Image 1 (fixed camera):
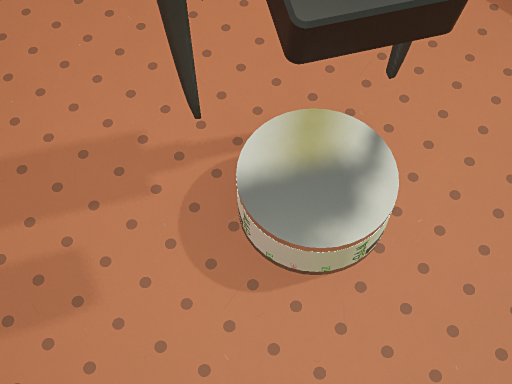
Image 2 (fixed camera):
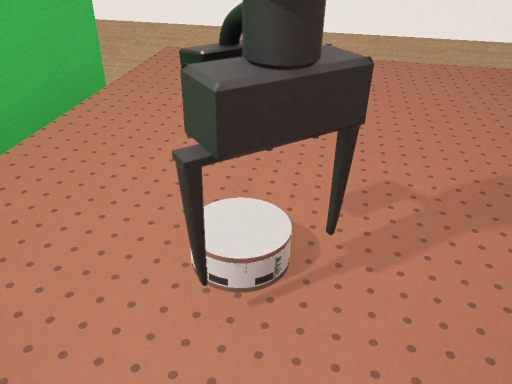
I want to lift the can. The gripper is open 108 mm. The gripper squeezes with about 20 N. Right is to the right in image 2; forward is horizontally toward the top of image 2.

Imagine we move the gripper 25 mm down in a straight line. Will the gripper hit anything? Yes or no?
No
